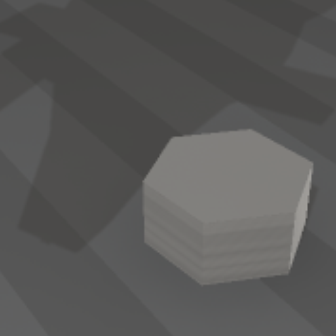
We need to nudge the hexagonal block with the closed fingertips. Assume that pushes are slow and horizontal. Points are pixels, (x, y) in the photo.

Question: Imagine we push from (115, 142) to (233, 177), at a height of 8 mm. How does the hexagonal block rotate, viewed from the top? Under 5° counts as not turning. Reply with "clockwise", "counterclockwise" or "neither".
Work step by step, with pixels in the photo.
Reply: In the photo, it goes mostly right.
The center of mass is at (227, 202).
The push's line passes above the center of mass.
Pushing right, above the center of mass, turns it clockwise.
Answer: clockwise
